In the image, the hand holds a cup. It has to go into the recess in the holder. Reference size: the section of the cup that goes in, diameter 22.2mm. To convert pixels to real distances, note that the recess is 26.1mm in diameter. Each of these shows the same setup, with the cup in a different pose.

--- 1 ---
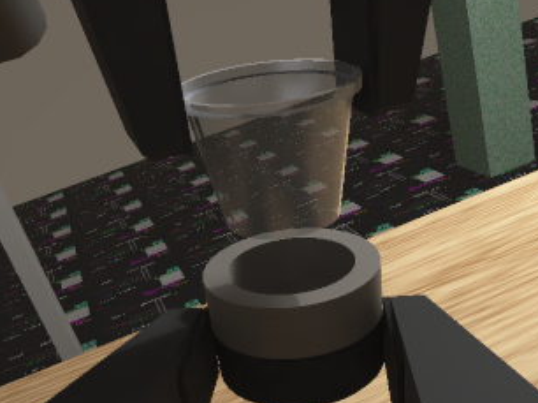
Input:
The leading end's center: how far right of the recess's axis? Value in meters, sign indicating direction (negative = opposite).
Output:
-0.0005
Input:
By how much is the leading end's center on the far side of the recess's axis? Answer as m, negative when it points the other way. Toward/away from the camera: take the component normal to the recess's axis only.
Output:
-0.0002
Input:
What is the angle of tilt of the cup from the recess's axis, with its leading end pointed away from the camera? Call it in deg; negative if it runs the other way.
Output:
0
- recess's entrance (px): (291, 264)

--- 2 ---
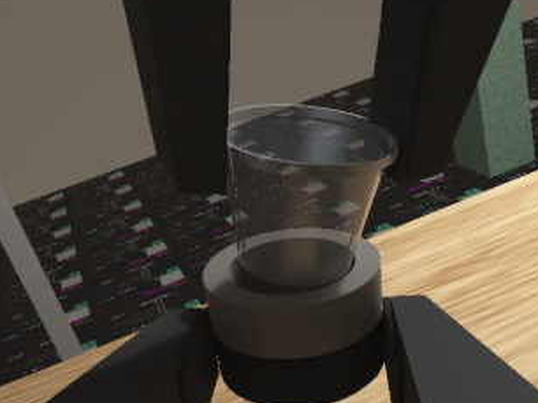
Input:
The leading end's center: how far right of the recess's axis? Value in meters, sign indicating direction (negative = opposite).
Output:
0.0007
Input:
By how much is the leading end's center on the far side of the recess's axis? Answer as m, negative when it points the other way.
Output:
-0.0023
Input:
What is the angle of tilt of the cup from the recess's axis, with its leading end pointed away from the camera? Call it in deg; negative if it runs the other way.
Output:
2
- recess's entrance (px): (291, 264)

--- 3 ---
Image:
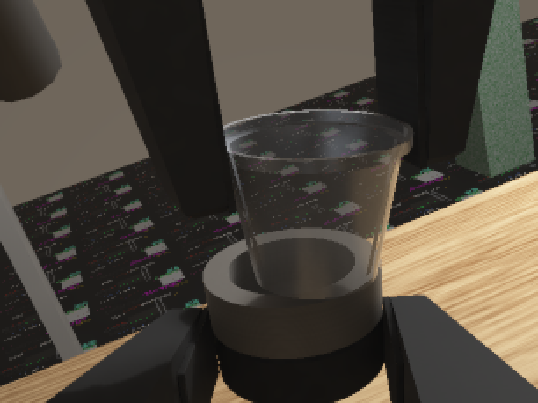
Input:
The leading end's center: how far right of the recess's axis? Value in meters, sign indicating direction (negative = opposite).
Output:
0.0046
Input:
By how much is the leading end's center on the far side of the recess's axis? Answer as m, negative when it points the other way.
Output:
-0.0140
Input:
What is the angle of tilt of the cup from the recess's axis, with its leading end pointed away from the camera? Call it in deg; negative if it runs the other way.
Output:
-2
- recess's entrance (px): (291, 264)

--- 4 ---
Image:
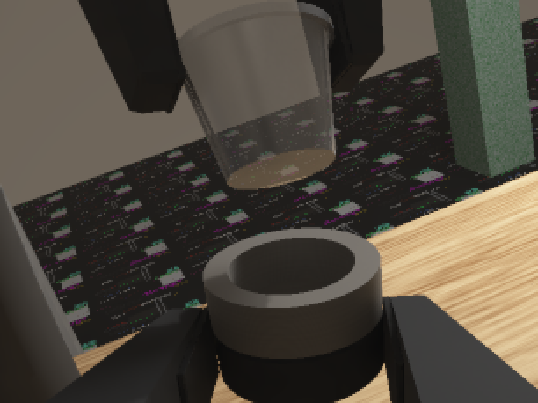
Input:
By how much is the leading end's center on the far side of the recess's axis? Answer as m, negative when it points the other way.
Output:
0.0074
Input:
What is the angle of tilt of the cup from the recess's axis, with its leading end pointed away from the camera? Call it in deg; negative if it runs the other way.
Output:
-34
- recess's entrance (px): (291, 264)

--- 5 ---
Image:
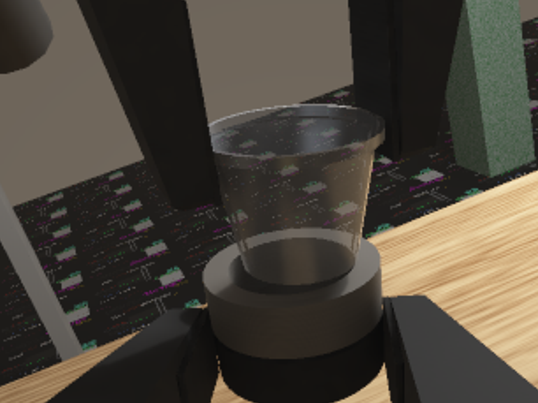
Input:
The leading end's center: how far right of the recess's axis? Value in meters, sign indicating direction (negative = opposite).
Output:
0.0020
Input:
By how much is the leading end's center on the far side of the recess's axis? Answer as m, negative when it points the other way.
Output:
-0.0045
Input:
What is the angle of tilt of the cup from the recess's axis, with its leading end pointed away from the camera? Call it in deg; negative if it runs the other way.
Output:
-1
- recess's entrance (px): (291, 264)

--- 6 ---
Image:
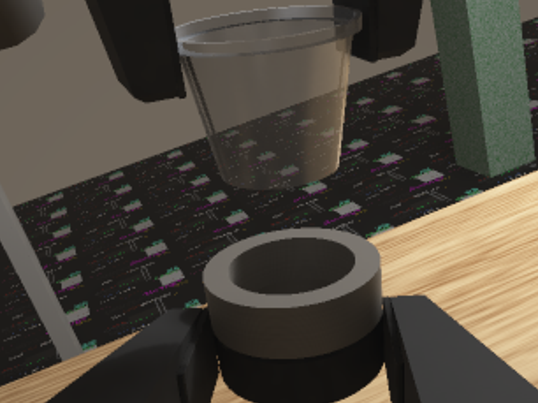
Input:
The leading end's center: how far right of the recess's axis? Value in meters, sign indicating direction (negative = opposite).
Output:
0.0000
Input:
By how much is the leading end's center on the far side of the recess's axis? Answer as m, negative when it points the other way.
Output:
0.0000
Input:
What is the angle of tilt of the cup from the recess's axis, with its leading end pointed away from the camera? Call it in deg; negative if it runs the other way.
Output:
0
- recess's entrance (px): (291, 264)

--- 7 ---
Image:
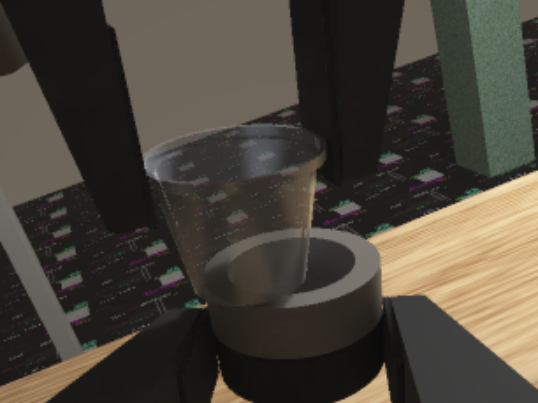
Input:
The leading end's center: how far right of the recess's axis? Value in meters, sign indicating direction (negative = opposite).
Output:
-0.0086
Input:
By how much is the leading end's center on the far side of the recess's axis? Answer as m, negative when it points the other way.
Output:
-0.0046
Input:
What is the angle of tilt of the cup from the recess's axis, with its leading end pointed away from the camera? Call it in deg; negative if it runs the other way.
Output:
0
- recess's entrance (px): (291, 264)

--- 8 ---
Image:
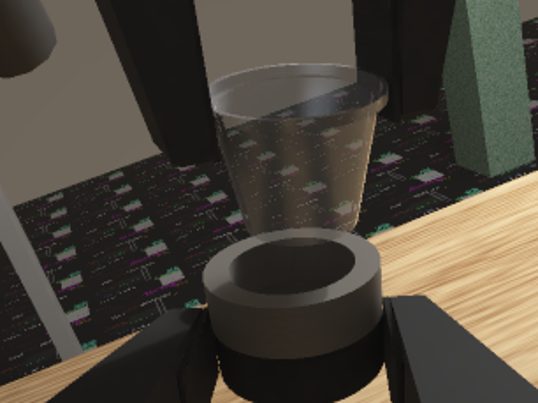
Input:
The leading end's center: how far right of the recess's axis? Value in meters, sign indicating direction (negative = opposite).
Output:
0.0030
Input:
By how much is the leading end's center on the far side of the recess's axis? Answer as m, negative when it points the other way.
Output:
0.0011
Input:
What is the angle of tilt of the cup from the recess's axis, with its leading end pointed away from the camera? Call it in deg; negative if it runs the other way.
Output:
4
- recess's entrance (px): (291, 264)
